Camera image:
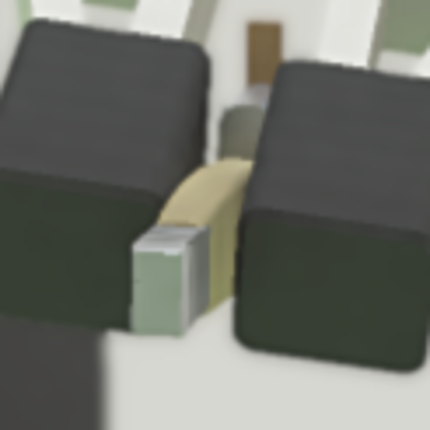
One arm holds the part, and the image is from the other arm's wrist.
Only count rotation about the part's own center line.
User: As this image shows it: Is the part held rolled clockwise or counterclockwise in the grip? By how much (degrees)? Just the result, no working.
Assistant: counterclockwise, 6 degrees
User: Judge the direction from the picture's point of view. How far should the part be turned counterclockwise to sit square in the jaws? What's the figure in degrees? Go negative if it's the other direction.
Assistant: -6
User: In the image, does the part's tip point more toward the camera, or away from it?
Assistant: toward
